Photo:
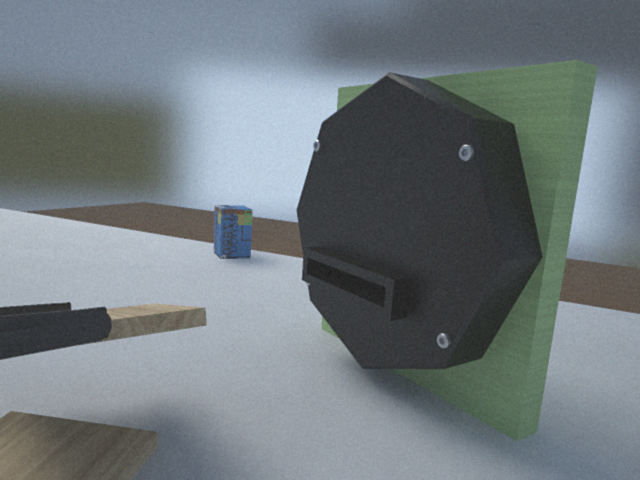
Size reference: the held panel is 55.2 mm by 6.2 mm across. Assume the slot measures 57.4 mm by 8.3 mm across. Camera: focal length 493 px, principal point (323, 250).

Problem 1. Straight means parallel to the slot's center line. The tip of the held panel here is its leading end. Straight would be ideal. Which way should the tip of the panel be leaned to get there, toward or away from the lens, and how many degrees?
Toward the lens, 2°

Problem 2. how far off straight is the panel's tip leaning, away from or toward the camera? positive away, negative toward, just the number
+2°

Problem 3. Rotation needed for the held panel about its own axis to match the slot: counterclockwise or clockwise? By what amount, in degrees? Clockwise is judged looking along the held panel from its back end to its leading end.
15° clockwise

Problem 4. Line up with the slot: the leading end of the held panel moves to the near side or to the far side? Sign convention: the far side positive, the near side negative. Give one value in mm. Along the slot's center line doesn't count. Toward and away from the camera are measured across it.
-12

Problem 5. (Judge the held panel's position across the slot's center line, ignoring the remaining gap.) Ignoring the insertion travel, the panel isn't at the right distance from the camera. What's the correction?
Bring it closer to the camera.

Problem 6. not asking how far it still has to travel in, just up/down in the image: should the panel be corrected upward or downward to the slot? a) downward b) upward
b

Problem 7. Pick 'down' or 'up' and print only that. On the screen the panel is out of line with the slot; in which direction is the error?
down
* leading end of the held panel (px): (177, 313)
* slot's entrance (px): (342, 279)
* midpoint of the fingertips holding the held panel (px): (86, 317)
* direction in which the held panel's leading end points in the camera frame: [0.80, -0.05, 0.60]
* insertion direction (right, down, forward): [0.82, -0.05, 0.57]
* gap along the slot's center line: 71 mm
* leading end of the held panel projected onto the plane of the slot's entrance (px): (328, 293)
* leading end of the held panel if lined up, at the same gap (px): (186, 297)
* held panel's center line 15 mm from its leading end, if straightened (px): (136, 318)
